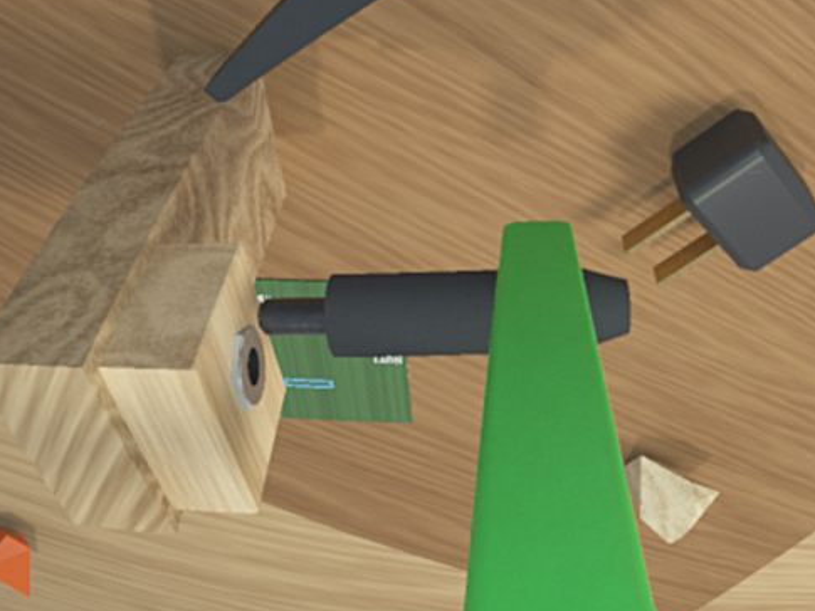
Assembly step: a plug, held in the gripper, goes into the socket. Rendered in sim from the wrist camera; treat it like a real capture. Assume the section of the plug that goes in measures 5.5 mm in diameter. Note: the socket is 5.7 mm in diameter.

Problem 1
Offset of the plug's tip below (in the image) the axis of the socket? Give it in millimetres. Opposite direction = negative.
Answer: -7.2

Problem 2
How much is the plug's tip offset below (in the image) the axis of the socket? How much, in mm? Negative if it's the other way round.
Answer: -7.2

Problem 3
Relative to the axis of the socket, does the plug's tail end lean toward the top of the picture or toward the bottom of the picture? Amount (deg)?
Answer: 0.0°

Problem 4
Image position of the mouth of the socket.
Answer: (253, 366)

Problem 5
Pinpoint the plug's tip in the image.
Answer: (261, 316)

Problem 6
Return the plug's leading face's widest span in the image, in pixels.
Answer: 26 px

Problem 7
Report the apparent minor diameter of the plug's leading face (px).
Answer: 8 px

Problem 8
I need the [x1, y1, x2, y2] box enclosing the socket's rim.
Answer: [247, 347, 259, 386]

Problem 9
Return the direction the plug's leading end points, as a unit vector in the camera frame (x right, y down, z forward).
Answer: [-1.00, 0.03, -0.07]

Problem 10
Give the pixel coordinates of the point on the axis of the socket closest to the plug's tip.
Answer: (262, 366)

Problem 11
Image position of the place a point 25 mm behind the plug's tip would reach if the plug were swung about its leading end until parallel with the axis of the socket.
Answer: (431, 313)

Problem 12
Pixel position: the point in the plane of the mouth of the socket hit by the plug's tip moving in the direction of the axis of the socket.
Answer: (252, 316)

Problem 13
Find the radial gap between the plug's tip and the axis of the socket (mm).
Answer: 7.2 mm
